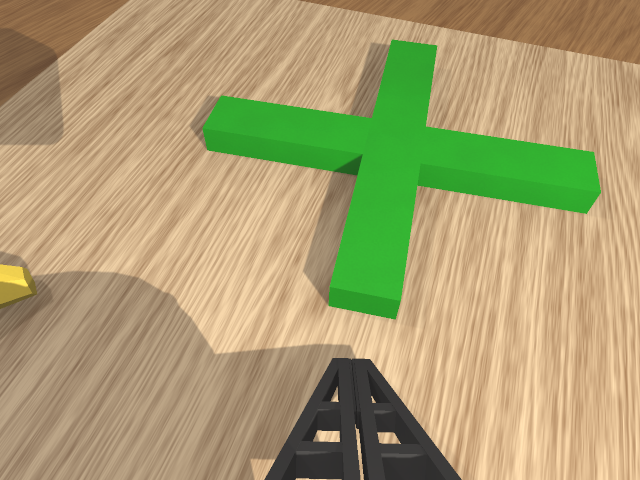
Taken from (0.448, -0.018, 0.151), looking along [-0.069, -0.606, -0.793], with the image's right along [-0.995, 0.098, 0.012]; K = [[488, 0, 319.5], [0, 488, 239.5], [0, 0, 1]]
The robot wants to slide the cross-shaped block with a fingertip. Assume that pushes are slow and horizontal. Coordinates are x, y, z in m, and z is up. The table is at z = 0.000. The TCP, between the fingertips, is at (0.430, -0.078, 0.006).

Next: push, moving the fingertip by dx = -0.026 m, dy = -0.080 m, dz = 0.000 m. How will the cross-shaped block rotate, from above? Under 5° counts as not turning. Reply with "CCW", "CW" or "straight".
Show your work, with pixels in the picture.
The push goes from (351, 366) to (387, 177).
In the picture, it goes mostly up.
The center of mass is at (393, 151).
The push's line passes through the center of mass.
Pushing up, through the center of mass, slides it with almost no turn.
Answer: straight
